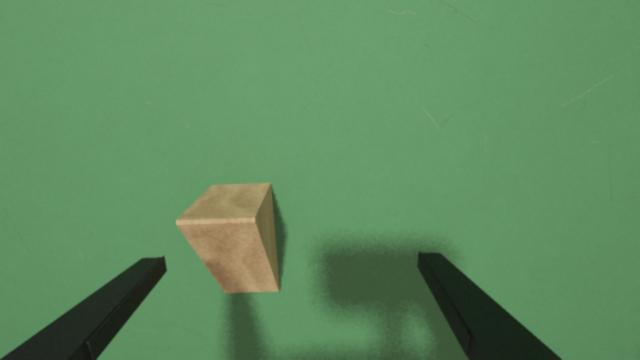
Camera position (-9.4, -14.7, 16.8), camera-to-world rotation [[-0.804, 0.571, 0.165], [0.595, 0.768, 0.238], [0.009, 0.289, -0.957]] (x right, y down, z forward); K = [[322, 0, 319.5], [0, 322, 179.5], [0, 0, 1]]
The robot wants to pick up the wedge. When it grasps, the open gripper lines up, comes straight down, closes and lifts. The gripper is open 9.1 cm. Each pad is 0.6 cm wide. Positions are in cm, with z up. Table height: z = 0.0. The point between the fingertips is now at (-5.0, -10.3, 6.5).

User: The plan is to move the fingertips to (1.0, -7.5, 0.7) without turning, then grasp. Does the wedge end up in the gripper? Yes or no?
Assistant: No

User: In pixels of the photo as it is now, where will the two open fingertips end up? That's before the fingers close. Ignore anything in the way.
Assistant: (169, 298) and (325, 295)

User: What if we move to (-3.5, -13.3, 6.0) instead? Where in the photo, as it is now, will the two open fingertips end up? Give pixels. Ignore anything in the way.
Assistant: (81, 218) and (335, 214)

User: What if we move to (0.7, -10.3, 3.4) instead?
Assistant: (108, 292) and (297, 288)
